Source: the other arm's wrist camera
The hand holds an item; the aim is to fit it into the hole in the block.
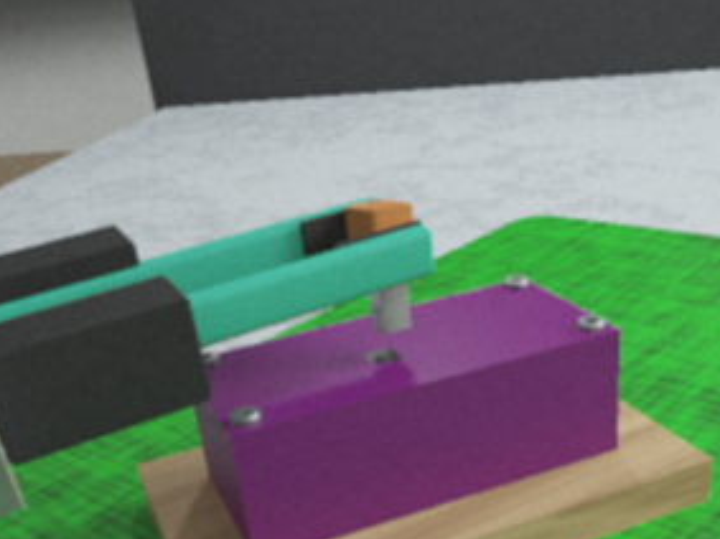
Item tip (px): (390, 328)
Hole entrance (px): (383, 356)
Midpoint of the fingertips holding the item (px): (403, 233)
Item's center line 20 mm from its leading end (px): (382, 247)
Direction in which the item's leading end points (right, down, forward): [0.09, 0.91, 0.39]
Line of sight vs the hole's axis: 66.7 degrees
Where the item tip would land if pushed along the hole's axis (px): (393, 355)
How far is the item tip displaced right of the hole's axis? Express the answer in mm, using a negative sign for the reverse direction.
2.6
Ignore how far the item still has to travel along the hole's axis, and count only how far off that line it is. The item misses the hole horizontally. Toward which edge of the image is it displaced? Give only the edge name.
right
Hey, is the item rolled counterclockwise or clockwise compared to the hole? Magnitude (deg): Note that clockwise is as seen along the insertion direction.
Unclear from this view: somewhere between 9.0 degrees clockwise and 29.0 degrees counterclockwise. A closer look or another angle would help.
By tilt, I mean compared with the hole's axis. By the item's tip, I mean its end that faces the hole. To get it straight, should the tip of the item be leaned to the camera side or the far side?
Lean it 7.9° to the far side.
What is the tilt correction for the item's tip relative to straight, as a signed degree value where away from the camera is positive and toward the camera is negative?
+7.9°
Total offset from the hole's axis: 2.6 mm
